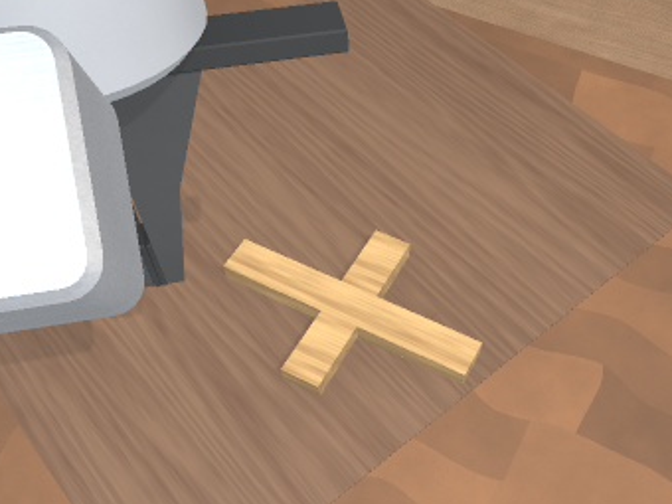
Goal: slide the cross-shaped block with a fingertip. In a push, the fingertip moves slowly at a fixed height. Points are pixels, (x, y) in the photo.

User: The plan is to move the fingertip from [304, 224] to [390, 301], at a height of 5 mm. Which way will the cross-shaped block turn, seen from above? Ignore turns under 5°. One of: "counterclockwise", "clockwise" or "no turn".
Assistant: clockwise
